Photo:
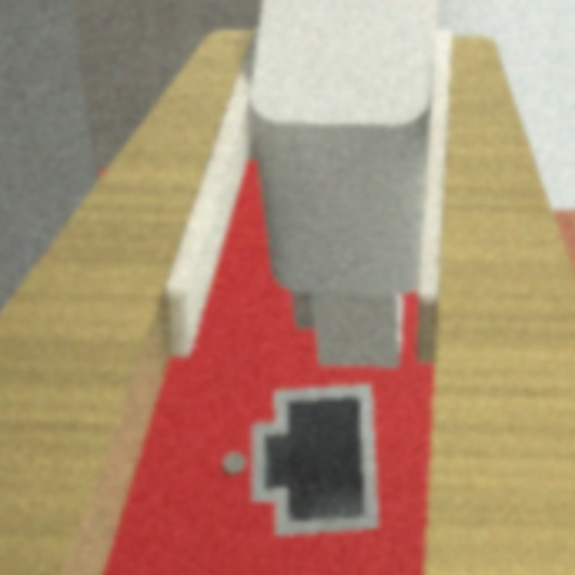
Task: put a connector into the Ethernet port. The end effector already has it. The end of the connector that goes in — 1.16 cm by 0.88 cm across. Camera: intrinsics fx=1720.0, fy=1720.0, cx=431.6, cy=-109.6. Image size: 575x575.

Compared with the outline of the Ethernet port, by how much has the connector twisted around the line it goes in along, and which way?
Clockwise, 6°.
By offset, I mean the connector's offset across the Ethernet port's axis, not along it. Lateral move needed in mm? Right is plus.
-4.6 mm
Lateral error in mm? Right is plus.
4.6 mm
